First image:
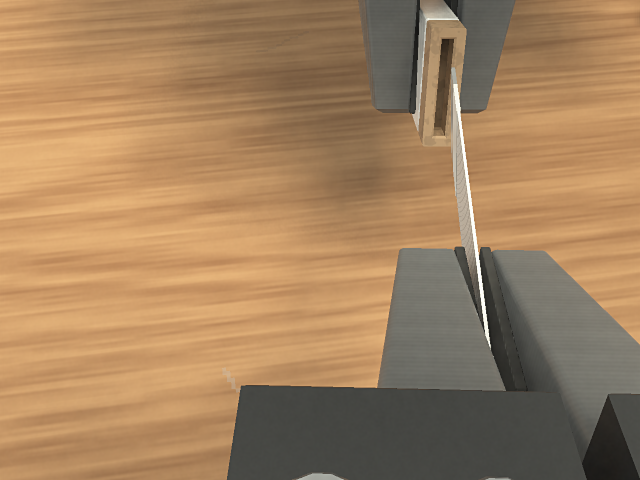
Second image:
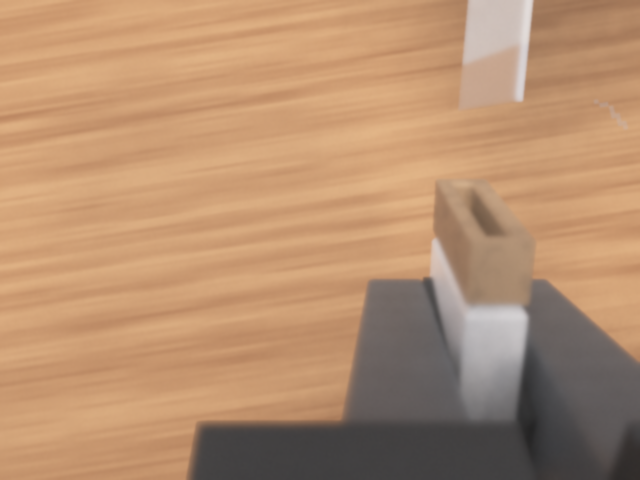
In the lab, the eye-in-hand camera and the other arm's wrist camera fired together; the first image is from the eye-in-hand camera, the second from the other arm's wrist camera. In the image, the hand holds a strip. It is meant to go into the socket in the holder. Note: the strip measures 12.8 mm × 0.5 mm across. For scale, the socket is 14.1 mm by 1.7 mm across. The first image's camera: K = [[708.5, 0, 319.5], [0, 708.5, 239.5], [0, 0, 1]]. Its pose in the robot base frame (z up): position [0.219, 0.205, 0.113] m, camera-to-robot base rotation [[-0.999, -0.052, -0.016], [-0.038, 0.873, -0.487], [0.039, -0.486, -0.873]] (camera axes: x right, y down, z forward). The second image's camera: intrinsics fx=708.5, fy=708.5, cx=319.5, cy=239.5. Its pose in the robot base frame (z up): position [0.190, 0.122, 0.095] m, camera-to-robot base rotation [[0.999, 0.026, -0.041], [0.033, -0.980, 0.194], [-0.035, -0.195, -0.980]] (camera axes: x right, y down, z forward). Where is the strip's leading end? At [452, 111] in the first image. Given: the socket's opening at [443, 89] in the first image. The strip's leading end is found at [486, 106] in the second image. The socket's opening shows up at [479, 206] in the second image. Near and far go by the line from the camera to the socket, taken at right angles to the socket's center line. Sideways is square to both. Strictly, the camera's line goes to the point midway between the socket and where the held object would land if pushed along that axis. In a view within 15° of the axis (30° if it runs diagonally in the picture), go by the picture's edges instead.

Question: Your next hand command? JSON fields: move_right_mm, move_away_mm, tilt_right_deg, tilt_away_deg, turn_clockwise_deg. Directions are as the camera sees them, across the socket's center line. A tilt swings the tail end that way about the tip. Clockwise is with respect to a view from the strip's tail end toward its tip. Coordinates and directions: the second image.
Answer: {"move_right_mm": 0.1, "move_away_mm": -0.3, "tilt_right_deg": -1, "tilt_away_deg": -14, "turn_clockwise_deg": 7}

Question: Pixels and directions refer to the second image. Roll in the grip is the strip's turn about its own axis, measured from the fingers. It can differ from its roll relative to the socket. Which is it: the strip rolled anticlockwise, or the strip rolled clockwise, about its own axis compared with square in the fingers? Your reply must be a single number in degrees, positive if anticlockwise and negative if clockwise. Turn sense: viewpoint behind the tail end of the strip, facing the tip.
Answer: 7
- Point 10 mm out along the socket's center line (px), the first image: [455, 113]
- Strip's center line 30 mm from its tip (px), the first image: [471, 273]
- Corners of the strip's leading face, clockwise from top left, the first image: [451, 68], [455, 67], [454, 150], [451, 150]
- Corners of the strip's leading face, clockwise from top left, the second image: [458, 110], [515, 100], [521, 101], [463, 110]
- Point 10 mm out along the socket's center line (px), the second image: [489, 86]
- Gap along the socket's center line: 8.4 mm
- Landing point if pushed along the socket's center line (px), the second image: [478, 205]
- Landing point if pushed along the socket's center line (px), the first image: [443, 91]

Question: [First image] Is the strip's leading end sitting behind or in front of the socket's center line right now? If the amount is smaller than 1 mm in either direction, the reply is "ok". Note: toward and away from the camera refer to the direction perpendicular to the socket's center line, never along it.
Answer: ok
